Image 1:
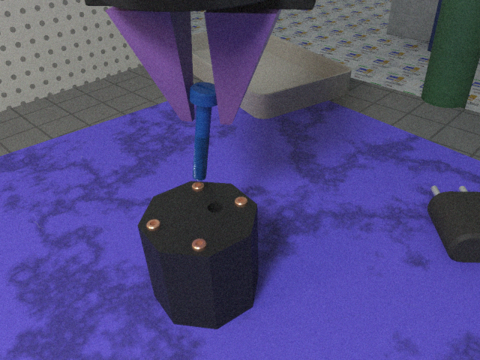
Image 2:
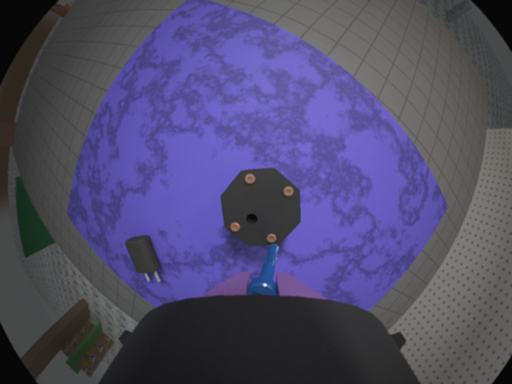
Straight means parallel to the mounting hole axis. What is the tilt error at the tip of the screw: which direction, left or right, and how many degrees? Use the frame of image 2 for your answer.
Right, 9°
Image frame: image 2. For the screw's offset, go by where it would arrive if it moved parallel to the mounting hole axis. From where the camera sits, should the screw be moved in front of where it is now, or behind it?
in front
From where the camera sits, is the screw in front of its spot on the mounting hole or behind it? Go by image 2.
behind
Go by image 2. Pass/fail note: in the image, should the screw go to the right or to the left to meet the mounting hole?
To the left
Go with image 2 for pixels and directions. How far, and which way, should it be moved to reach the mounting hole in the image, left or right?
16.9 mm left
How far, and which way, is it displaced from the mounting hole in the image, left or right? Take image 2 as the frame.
16.9 mm right
